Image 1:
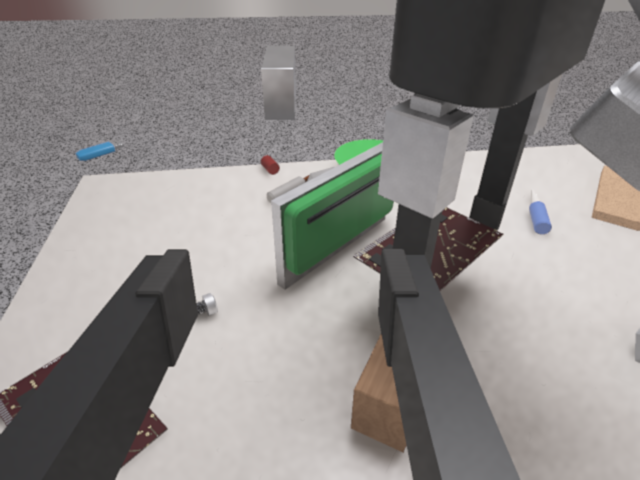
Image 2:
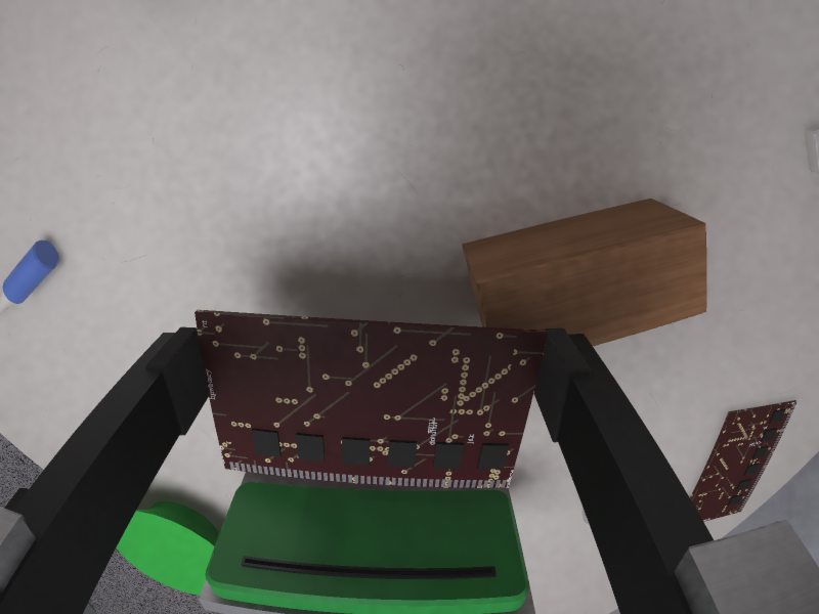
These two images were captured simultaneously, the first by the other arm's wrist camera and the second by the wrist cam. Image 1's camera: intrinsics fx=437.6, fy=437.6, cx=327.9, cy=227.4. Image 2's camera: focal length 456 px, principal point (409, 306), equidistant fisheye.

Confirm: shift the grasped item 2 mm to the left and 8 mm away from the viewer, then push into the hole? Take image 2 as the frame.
Not yet. That move goes the wrong way. Swing the grasped item's tail end 2.6 degrees to the left, pivoting on its leading end. Shift the grasped item 2 mm to the left and 8 mm toward the viewer. Then guide it straight in.
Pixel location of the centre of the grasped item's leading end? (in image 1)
(397, 226)
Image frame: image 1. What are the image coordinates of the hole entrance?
(353, 195)
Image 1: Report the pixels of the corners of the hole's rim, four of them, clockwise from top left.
(311, 219), (388, 173), (388, 175), (311, 221)
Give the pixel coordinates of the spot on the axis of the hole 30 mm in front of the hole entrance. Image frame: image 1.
(384, 210)
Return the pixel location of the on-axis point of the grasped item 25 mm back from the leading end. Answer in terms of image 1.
(425, 242)
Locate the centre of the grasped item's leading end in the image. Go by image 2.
(364, 482)
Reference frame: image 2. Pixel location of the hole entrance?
(366, 571)
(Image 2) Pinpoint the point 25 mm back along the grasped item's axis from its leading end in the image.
(364, 424)
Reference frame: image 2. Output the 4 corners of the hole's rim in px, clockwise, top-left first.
(250, 559), (486, 569), (487, 573), (249, 563)
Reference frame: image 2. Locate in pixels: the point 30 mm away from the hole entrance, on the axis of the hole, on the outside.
(361, 524)
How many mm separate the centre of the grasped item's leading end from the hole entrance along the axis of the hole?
43 mm
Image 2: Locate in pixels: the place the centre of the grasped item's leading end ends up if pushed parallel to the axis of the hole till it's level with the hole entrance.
(369, 555)
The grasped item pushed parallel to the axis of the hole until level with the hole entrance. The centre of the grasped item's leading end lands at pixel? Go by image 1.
(351, 204)
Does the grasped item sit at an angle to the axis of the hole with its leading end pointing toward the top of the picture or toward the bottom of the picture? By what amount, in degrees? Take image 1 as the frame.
1.7 degrees up
